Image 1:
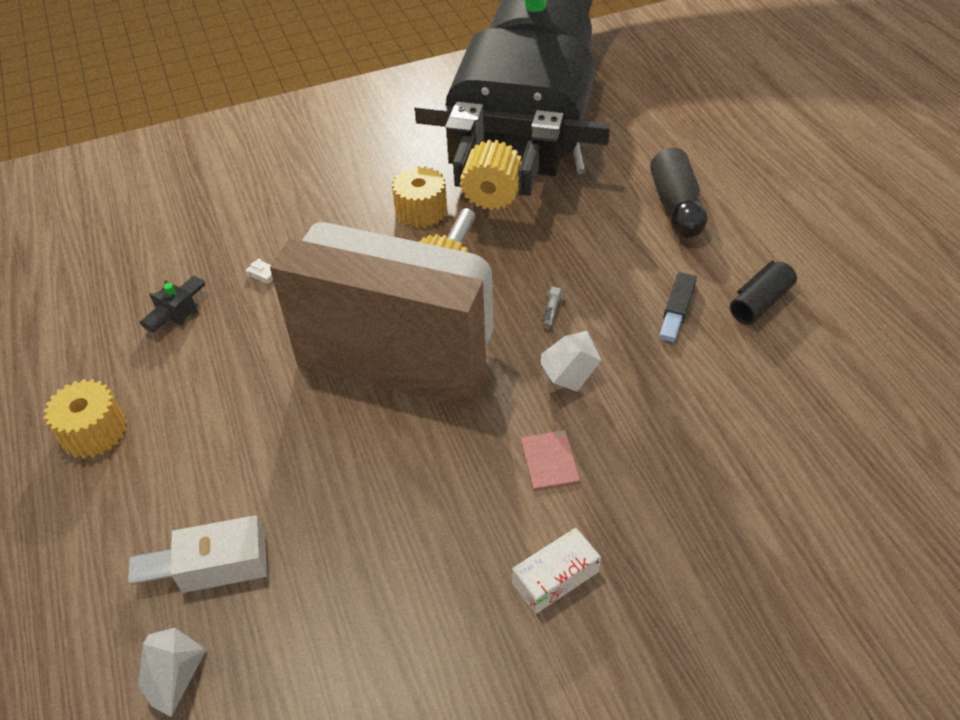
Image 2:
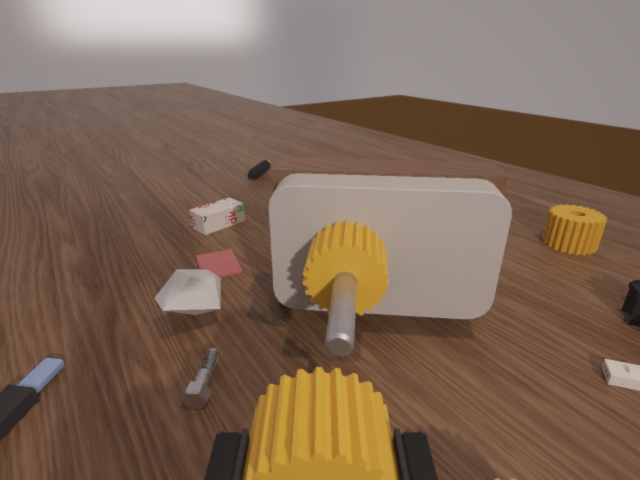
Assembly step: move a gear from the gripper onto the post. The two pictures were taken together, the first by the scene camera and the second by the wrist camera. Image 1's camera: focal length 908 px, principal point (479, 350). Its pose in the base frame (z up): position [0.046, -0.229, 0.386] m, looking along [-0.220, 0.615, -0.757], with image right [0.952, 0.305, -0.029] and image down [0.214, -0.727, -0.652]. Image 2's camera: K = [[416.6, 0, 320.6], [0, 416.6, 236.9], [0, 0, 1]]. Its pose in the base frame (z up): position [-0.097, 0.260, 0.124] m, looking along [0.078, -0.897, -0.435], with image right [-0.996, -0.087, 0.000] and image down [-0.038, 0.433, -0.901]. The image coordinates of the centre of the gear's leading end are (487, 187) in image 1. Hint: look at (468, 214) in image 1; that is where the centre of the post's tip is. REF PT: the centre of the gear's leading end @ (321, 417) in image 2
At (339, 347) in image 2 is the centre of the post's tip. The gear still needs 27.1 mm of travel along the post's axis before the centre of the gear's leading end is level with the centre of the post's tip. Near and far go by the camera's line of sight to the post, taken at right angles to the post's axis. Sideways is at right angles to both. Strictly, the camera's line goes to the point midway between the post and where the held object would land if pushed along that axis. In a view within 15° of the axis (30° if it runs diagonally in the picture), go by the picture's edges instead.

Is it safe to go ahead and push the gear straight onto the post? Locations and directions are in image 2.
Not yet. Tilt the gear's tail end 5.8 deg left, pivoting on its leading end. Shift the gear 3.0 mm right and 1.1 mm toward the camera. Then push it straight on.
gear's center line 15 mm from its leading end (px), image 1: (493, 172)
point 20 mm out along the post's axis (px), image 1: (479, 192)
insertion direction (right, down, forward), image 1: [-0.32, 0.72, -0.61]
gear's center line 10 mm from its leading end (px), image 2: (321, 451)
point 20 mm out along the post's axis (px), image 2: (334, 395)
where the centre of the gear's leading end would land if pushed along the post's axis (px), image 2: (329, 348)
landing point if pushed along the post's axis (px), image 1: (473, 216)
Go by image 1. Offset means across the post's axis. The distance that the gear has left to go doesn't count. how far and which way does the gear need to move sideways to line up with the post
3.1 mm left
